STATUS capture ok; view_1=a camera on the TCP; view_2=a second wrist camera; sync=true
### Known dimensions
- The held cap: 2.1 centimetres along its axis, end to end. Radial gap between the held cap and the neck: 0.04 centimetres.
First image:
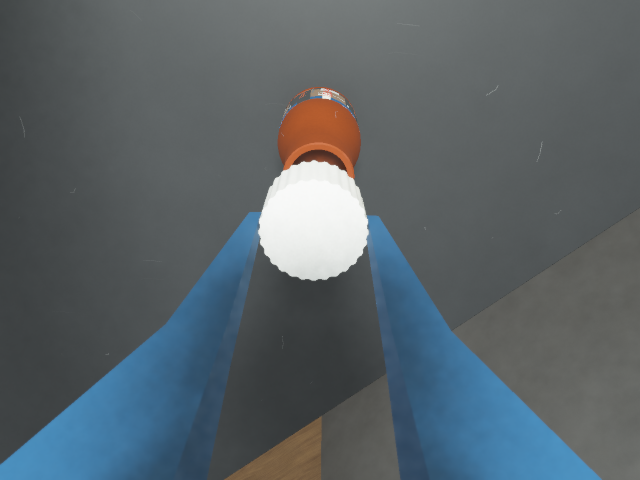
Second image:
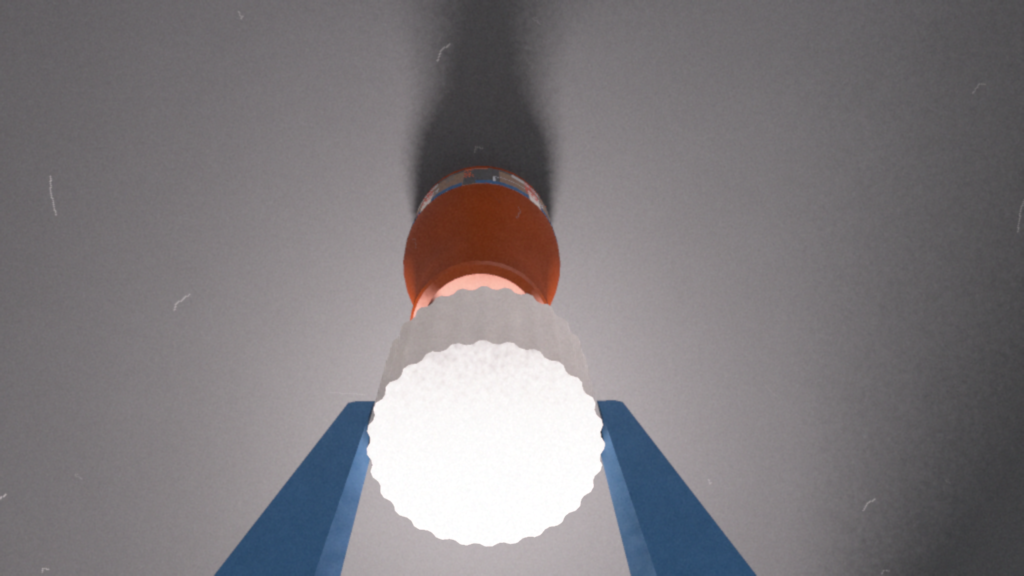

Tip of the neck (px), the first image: (318, 178)
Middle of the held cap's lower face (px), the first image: (314, 208)
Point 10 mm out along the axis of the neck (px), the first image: (318, 187)
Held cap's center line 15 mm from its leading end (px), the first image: (313, 225)
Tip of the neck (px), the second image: (480, 330)
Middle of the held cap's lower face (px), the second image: (486, 380)
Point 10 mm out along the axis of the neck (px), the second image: (480, 348)
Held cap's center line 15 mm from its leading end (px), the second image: (486, 427)
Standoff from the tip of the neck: 26.9 mm
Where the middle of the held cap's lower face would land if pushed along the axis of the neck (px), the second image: (486, 325)
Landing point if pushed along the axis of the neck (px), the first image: (315, 180)
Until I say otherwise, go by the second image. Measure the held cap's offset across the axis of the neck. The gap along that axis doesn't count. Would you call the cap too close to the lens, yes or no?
Yes
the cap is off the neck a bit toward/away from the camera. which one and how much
toward, 1.1 mm
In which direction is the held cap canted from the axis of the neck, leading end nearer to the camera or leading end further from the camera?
Nearer
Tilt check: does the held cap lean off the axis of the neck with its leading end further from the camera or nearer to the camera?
Nearer
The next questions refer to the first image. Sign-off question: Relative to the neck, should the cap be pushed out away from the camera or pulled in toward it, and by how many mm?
In toward the camera, 1.1 mm
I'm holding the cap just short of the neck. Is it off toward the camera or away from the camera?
It's off away from the camera.
